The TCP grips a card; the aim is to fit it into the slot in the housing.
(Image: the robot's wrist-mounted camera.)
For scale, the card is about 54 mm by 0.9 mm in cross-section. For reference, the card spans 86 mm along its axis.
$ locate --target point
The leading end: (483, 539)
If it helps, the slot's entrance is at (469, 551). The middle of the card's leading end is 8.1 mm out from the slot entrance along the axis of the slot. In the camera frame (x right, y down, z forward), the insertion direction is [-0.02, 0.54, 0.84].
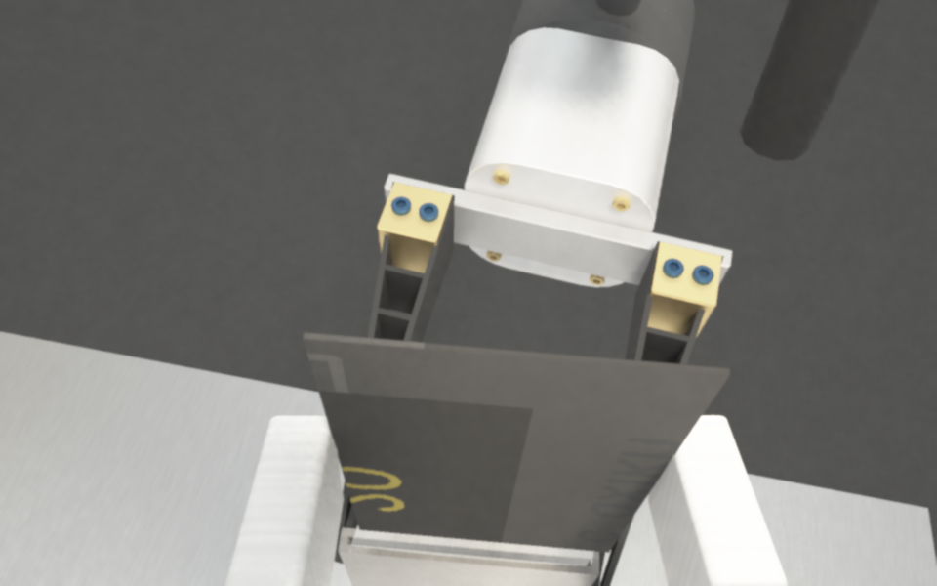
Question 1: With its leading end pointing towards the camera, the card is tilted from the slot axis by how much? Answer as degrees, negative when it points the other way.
0

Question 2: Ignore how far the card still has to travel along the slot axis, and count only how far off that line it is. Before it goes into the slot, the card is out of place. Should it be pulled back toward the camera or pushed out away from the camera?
Pulled back

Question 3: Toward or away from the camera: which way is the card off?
Away from the camera

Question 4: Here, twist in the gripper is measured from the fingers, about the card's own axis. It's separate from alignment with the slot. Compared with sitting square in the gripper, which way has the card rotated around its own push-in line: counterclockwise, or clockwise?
It has rotated clockwise, by 5 degrees.

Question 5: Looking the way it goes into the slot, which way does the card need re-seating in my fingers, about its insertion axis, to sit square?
Counterclockwise
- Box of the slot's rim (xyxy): [351, 537, 586, 565]
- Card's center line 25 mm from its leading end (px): (489, 503)
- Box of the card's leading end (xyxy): [365, 527, 602, 552]
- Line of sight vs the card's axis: 15°
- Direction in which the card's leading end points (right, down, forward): [-0.02, 0.53, 0.84]
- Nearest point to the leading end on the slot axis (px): (470, 541)
